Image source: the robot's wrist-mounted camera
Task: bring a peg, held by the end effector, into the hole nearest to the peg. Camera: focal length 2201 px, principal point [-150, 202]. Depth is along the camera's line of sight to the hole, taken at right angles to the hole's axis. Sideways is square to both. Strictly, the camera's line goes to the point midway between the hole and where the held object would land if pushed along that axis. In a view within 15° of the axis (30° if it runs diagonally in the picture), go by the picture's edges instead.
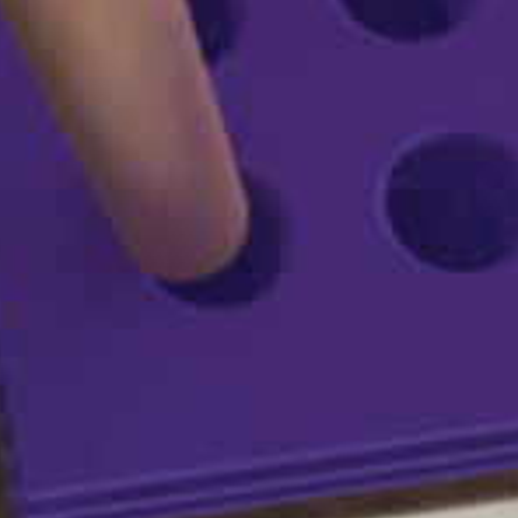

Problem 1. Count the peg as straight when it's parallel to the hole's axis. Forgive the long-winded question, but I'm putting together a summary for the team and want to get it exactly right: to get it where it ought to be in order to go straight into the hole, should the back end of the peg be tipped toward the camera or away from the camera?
Away
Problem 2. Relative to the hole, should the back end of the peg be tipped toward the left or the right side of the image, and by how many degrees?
Toward the right side, 11 degrees
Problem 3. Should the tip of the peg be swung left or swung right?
It should be swung left.
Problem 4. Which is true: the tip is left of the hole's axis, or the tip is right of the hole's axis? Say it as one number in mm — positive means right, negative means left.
-3.0
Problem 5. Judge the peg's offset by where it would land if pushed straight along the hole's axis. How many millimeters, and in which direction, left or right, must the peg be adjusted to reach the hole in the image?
3.0 mm, right
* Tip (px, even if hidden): [183, 220]
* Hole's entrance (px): [212, 236]
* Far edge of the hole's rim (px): [237, 171]
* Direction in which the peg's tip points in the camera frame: [0.25, 0.28, 0.93]
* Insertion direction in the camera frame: [0.04, 0.29, 0.96]
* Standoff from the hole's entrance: 2.4 mm
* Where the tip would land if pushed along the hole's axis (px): [180, 228]
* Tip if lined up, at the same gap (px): [215, 229]
